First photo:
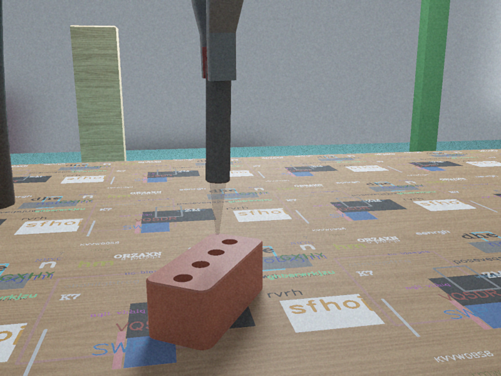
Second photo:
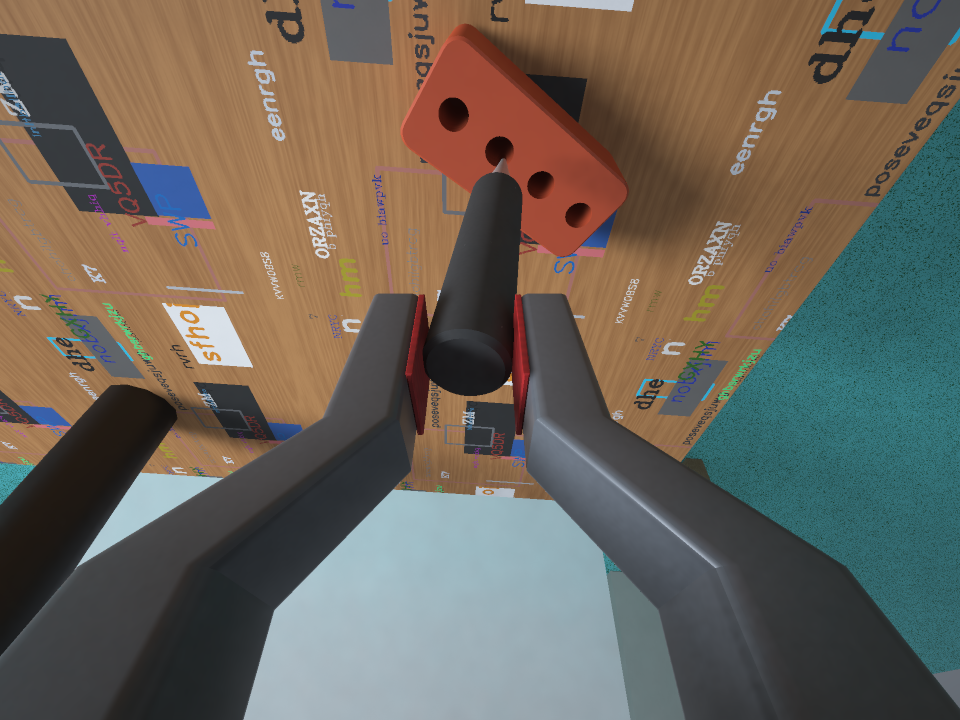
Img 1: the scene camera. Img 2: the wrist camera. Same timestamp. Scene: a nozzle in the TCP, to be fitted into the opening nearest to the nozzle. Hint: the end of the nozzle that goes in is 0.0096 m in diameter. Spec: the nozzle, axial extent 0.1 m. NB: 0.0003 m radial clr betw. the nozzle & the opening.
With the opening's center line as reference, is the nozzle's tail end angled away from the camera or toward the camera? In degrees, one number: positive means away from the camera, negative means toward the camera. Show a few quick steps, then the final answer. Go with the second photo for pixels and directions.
Leading end at (503, 161)
50 mm back along its center line: (491, 227)
If it were straight, that would be at (503, 234)
The difference has a component of 6.6 px toward the camera
At about 3.83 px/mm, that's 6.6 / 3.83 = 1.7 mm
Its tail end leans asin(1.7 / 50) = 2° that way, so its leading end points away from the camera
=> -2
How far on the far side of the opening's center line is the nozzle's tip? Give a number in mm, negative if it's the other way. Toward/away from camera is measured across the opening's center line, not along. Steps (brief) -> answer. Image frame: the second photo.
The second photo: leading end at (503, 161), opening at (499, 152)
The first photo: leading end at (217, 234), opening at (216, 252)
Let g be the gap along the axis, d the offset away from the second photo's camera, and s the offset to the right in the second photo
s ≈ 1.4 mm
In the second photo it looks 2.8 mm out along the axis: 0.3 g + 0.95 d - 0.01 s = 2.8
In the first photo it looks 10.4 mm out along the axis: 0.93 g - 0.07 d - 0.36 s = 10.4
Solving: g = 11.7 mm, d = -0.7 mm
=> -0.7
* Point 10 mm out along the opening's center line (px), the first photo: (215, 236)
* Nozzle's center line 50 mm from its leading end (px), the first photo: (218, 149)
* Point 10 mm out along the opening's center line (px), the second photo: (499, 162)
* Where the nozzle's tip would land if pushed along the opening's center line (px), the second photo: (503, 149)
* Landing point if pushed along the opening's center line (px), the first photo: (217, 253)
